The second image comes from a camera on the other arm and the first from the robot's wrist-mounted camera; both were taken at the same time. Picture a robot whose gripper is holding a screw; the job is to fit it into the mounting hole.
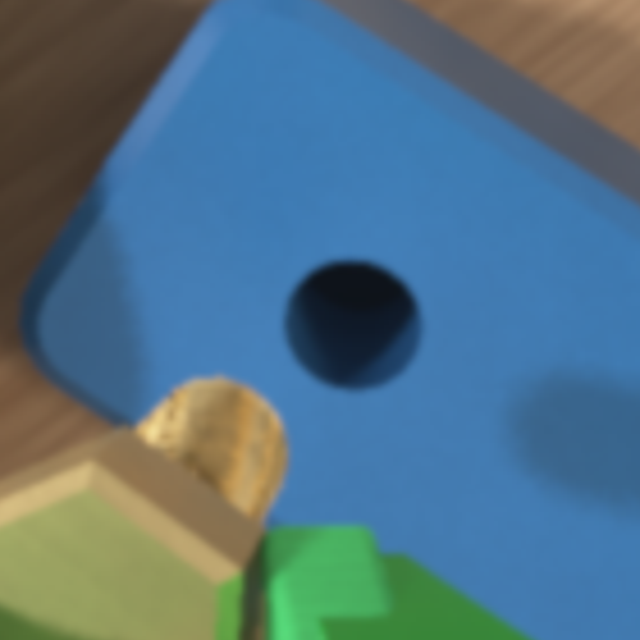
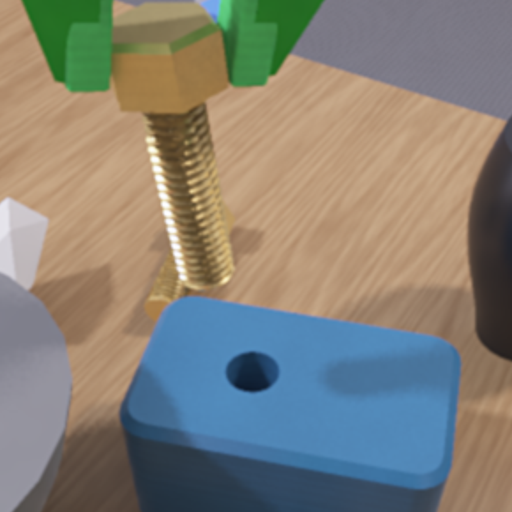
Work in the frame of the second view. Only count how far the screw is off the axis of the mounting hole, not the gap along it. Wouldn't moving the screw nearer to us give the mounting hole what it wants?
No
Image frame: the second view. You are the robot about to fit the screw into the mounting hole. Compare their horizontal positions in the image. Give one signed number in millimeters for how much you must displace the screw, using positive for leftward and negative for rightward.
-8 mm
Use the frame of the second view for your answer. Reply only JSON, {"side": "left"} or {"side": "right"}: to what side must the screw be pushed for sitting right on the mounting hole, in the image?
{"side": "right"}
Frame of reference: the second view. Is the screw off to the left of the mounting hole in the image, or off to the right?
It's off to the left.
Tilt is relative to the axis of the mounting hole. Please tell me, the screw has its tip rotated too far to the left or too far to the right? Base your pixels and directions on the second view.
Too far to the right.
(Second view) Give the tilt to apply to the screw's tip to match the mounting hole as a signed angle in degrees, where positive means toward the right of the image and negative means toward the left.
-6.0°
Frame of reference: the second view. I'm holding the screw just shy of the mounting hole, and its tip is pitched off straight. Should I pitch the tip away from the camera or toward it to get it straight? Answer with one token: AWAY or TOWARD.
AWAY
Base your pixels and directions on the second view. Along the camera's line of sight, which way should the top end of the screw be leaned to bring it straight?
Toward the camera
